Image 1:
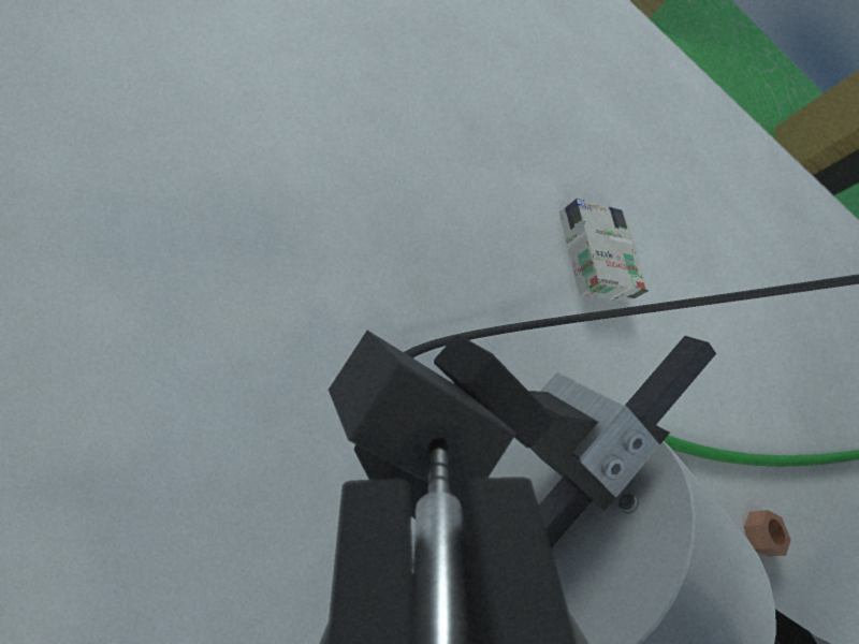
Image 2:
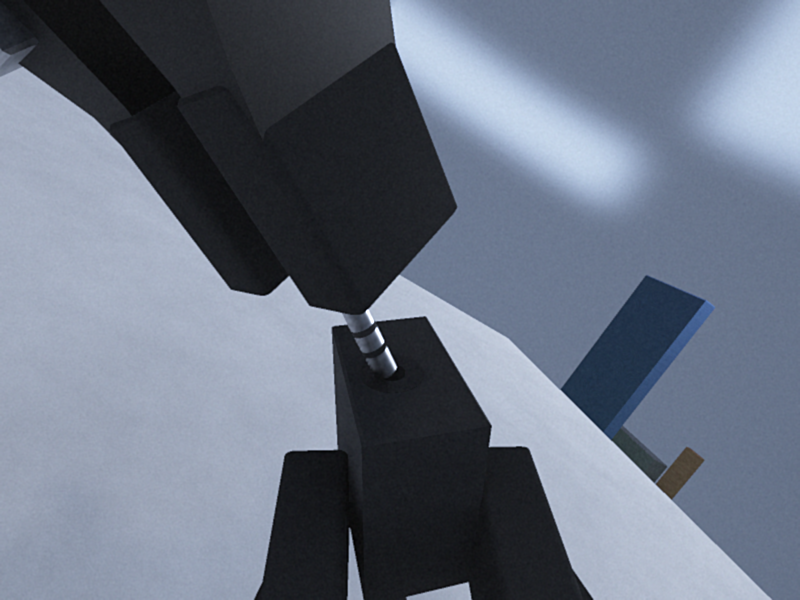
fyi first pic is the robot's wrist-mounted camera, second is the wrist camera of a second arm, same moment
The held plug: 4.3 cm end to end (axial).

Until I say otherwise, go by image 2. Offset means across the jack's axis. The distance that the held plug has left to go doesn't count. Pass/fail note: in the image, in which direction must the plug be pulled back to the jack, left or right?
Right
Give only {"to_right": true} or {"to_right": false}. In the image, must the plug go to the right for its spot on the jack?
{"to_right": true}
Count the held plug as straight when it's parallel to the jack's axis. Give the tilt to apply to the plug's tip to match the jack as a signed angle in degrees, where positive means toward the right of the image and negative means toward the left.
-23°
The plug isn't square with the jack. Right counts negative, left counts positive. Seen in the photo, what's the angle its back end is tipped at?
23°
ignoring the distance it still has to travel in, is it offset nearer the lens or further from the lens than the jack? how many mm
nearer the lens, 0.9 mm
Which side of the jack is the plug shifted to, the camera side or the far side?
The camera side, 0.9 mm.
